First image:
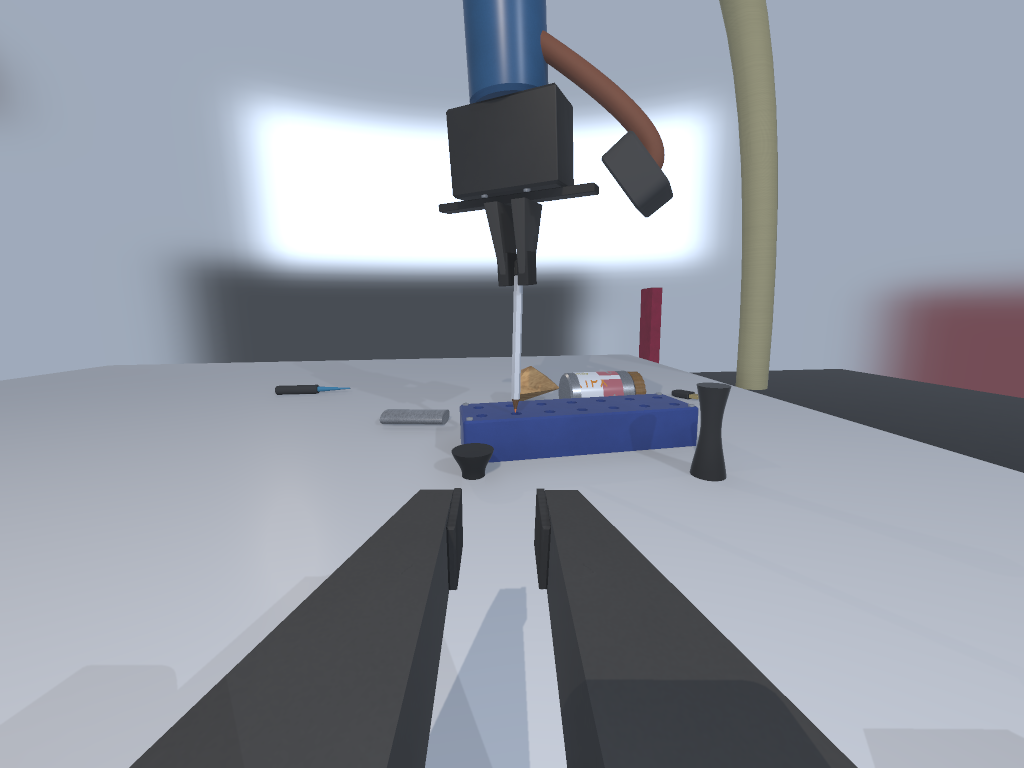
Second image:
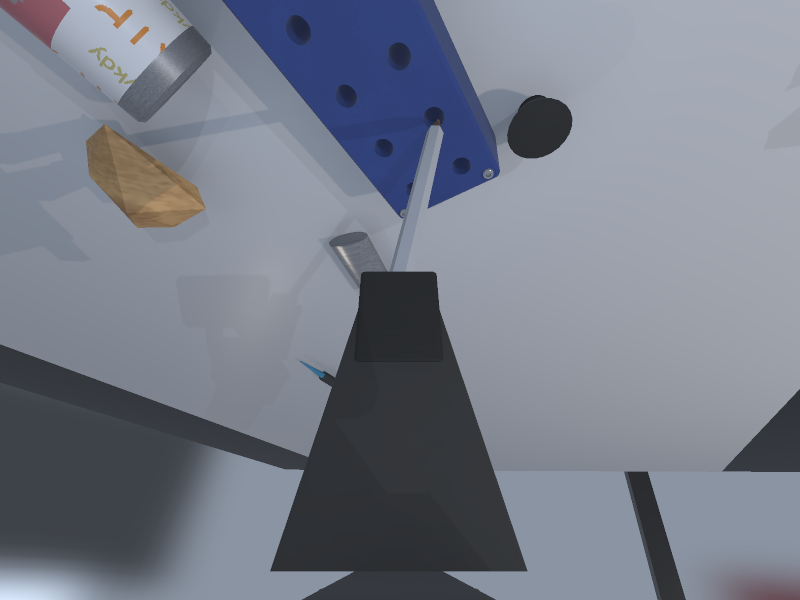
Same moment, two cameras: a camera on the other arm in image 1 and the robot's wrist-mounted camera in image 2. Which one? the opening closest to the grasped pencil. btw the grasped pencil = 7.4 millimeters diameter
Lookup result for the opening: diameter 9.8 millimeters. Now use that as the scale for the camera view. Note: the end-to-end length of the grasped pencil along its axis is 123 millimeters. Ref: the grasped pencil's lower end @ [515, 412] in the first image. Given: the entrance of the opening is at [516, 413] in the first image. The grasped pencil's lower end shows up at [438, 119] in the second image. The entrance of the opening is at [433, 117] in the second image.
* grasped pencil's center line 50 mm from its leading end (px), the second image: [422, 186]
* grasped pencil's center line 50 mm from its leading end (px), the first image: [516, 351]
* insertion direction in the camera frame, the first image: [0.01, 0.99, 0.16]
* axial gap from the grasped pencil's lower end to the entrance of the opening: 1.6 mm
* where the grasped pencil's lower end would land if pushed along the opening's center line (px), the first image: [515, 414]
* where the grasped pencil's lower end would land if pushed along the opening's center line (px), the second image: [438, 118]

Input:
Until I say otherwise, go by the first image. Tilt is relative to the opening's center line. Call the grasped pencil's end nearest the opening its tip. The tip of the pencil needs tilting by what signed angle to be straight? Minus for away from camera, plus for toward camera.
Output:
-5°

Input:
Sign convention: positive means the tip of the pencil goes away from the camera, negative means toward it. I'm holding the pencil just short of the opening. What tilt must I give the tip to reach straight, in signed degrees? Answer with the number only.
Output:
5
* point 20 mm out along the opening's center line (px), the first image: [516, 389]

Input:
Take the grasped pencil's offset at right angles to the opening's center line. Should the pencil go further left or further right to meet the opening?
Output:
right

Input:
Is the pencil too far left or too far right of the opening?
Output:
left

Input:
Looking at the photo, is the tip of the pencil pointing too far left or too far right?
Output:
It's pointing too far left.

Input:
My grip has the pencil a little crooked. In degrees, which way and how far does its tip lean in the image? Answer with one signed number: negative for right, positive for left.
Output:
2°
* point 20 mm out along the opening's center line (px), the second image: [432, 141]

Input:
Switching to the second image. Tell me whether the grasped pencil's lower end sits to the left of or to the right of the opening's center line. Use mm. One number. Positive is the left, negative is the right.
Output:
-2.1

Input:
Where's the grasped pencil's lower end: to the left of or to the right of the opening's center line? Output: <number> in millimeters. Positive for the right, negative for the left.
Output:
2.1
